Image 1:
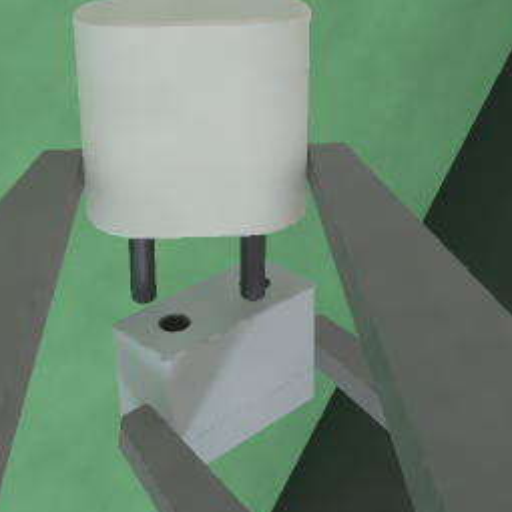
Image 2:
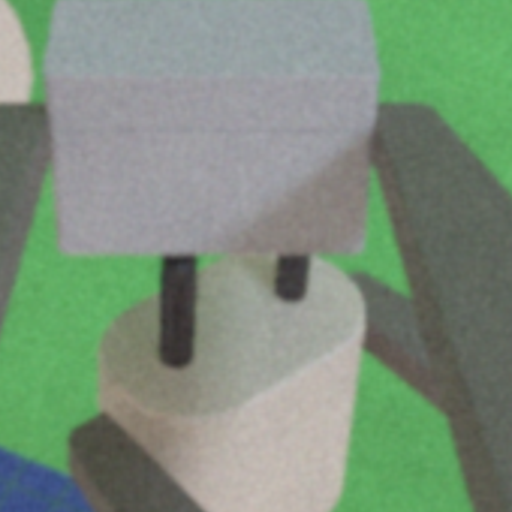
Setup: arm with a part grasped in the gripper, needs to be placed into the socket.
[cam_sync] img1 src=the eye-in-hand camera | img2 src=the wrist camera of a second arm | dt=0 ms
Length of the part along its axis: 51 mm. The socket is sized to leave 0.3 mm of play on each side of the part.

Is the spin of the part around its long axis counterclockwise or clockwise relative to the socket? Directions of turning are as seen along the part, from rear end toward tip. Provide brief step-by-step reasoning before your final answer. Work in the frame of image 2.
Across its tip, its midline runs from (165, 263) to (312, 187)
Matched to the socket, that would run from (144, 221) to (338, 226)
So it's rolled about 40° clockwise
Final answer: clockwise

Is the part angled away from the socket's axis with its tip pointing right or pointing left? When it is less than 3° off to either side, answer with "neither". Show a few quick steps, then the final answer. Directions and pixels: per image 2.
Tip at (241, 224)
50 mm back along its center line: (223, 495)
If it were straight, that would be at (236, 495)
The difference has a component of 12.9 px left
At about 7.08 px/mm, that's 12.9 / 7.08 = 1.8 mm
Its rear end leans asin(1.8 / 50) = 2° that way, so its tip points right
Final answer: neither

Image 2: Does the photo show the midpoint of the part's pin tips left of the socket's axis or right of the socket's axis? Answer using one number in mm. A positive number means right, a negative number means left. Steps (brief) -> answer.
Tip at (241, 224), socket at (211, 211)
Gap along the axis ≈ 2.3 mm
Pushed straight in, it lands at (241, 209)
Its miss has a component of 30.6 px right
Scale that way ≈ 8.42 px/mm
Offset = 30.6 / 8.42 = 3.6 mm
Final answer: 3.6

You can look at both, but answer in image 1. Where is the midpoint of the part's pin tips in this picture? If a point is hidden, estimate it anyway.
(198, 297)

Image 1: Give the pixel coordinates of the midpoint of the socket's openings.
(216, 302)

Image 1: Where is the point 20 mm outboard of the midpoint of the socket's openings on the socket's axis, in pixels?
(211, 199)

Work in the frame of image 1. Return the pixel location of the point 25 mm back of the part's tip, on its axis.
(195, 164)

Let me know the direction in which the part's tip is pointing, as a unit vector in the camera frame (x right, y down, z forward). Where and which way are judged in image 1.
[0.02, 0.94, 0.34]

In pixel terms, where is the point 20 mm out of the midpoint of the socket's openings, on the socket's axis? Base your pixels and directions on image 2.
(211, 332)

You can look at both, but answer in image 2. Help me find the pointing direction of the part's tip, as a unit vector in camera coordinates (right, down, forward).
[0.04, -0.81, -0.59]

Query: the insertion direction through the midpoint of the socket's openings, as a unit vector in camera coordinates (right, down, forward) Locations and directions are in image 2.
[0.00, -0.81, -0.59]

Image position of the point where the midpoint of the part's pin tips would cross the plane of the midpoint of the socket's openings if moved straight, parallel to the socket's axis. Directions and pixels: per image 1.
(199, 309)

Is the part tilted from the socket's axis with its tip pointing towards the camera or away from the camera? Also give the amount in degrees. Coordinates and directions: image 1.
1° towards
